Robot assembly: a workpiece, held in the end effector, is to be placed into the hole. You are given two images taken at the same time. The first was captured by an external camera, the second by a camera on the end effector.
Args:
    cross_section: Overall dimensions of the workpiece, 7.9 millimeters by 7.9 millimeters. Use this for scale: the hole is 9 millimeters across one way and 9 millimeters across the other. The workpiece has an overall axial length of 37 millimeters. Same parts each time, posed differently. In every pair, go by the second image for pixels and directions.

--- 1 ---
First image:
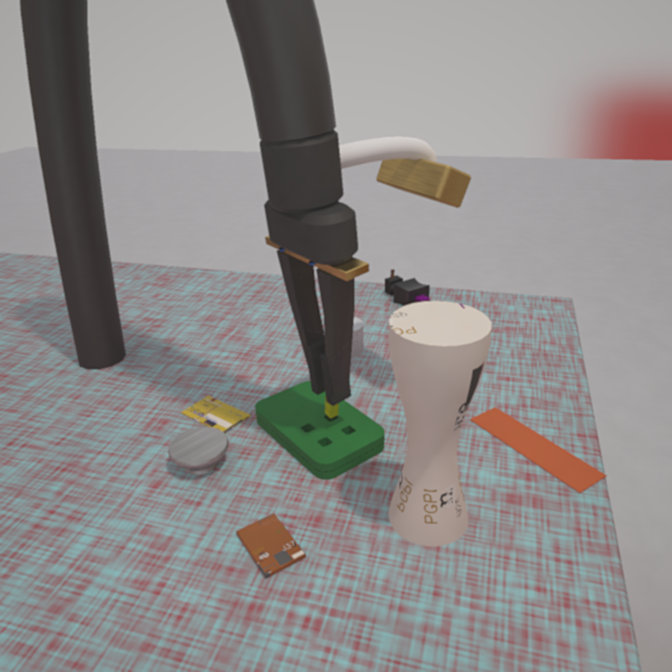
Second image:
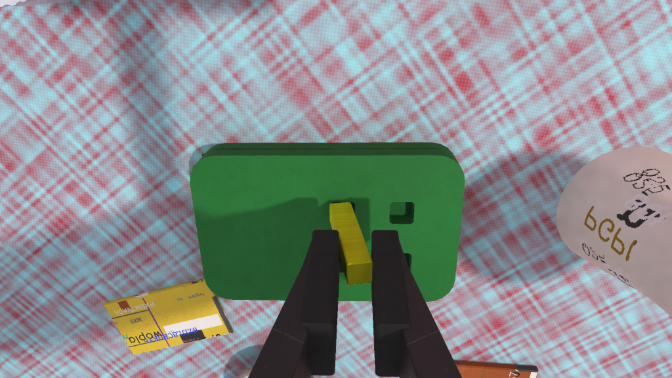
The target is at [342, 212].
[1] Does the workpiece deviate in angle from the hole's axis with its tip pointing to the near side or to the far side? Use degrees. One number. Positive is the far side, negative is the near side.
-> -3
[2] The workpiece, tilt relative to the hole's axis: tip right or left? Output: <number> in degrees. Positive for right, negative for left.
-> -11
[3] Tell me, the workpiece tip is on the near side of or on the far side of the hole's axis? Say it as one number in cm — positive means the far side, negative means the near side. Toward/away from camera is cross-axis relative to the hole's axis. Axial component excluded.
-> -0.14
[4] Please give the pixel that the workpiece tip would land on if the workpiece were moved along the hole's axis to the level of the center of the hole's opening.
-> [340, 209]

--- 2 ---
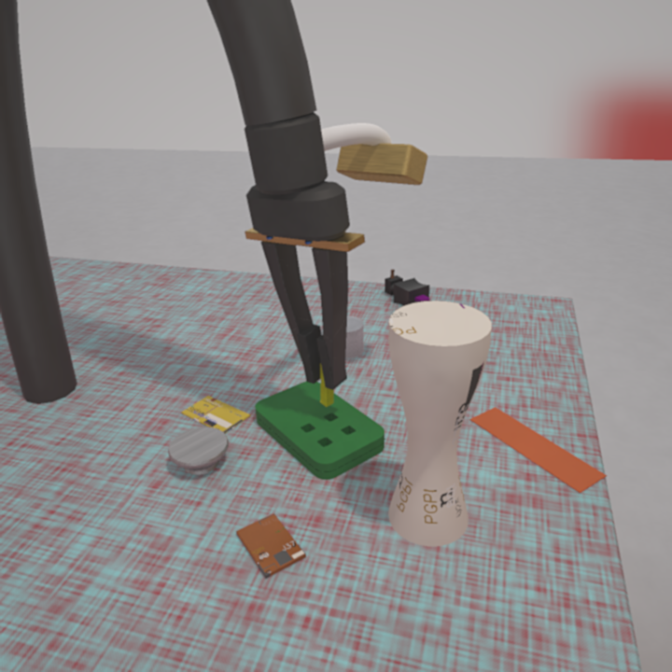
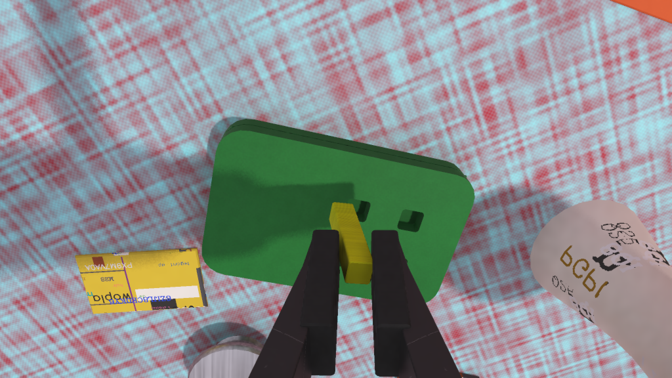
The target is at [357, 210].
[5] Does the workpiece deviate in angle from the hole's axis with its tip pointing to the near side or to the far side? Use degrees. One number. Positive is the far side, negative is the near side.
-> -3
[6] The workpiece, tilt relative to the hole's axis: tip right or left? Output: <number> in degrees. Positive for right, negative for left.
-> -5
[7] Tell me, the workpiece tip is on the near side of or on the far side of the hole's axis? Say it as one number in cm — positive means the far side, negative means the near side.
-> -0.49
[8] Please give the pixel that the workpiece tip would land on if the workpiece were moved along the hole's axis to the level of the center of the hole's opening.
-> [339, 201]

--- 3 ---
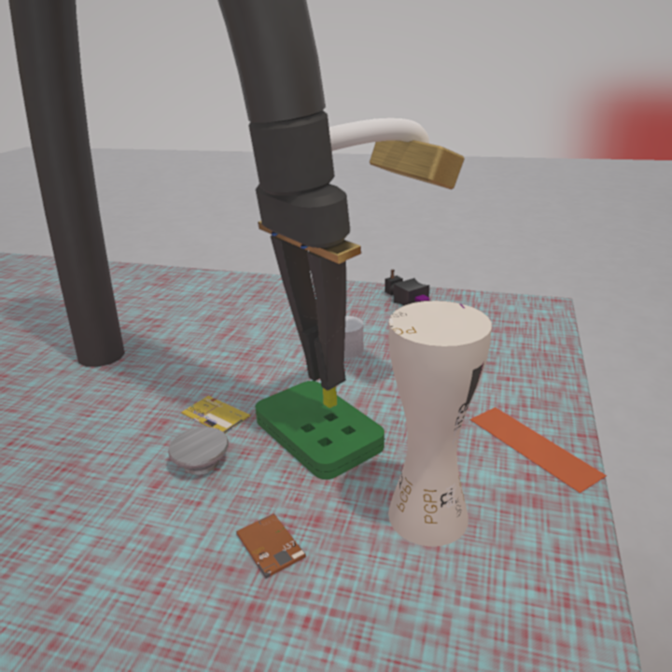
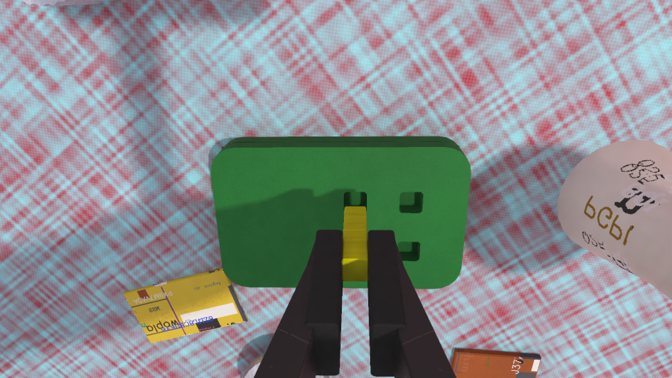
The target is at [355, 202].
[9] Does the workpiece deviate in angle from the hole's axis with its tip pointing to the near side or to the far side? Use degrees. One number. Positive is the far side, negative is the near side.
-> 0
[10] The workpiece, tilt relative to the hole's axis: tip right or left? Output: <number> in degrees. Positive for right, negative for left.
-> 0
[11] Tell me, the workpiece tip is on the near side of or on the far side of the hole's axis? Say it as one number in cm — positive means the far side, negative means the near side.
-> 0.00
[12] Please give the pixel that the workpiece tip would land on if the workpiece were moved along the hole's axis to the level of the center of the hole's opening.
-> [355, 202]

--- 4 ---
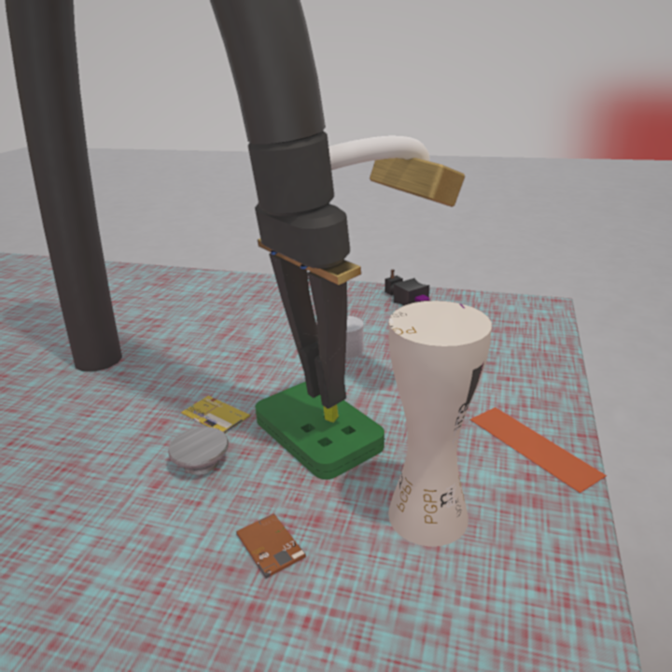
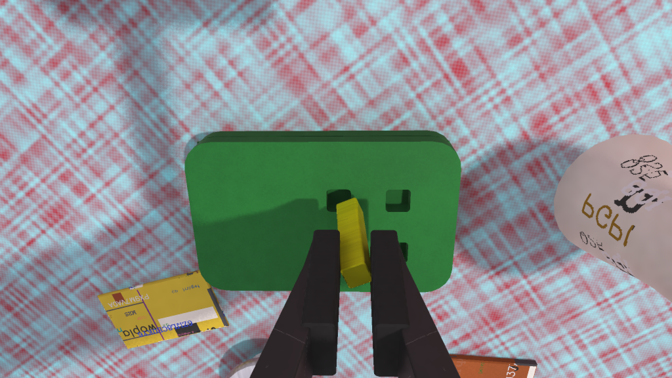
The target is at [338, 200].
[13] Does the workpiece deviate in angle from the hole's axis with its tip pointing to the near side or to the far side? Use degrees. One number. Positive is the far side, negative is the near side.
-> -7
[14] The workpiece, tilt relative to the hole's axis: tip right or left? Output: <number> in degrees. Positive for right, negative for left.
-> -4
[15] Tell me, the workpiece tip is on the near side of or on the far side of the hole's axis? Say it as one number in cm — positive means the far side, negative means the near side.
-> 0.19
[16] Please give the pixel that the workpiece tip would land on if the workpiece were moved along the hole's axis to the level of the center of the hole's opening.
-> [349, 206]
